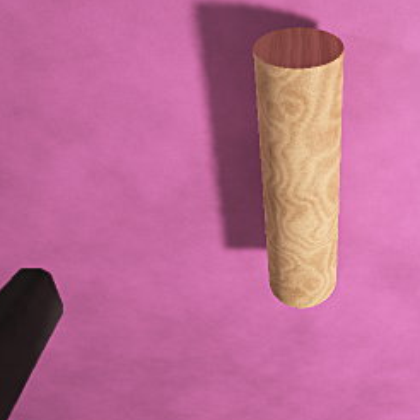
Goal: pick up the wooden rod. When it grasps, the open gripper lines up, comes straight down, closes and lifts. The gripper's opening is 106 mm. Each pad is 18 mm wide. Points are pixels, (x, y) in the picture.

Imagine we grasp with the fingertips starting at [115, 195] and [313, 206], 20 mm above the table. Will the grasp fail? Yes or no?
Yes
